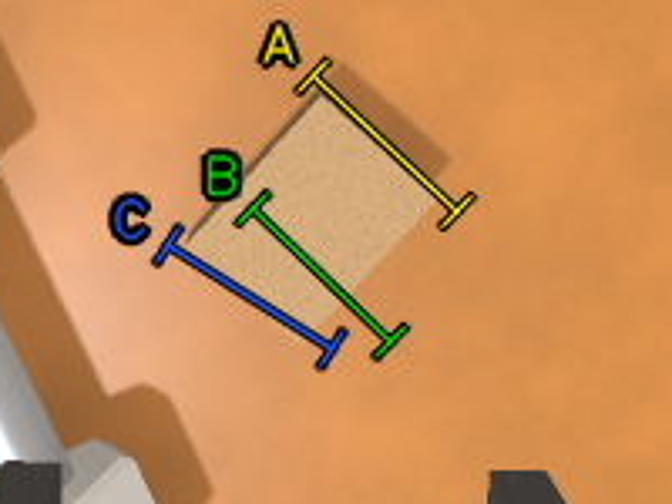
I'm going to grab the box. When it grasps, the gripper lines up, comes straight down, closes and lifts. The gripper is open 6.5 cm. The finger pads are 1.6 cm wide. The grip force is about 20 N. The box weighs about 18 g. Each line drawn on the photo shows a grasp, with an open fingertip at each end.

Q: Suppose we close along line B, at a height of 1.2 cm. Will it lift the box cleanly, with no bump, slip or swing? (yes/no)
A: no
